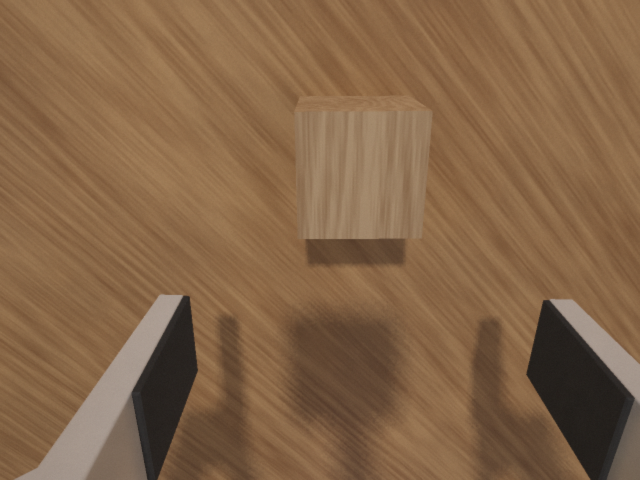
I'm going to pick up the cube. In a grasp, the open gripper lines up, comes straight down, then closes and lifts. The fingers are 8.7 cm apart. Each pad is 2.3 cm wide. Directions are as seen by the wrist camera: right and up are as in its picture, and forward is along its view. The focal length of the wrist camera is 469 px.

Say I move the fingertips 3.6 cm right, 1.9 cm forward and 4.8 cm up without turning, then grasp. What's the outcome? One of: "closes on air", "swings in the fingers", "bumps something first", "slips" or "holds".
bumps something first

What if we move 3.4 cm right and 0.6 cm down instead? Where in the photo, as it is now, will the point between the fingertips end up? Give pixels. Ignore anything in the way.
(498, 360)

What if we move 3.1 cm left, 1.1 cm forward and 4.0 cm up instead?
(249, 184)

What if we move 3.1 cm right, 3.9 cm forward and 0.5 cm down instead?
(443, 327)
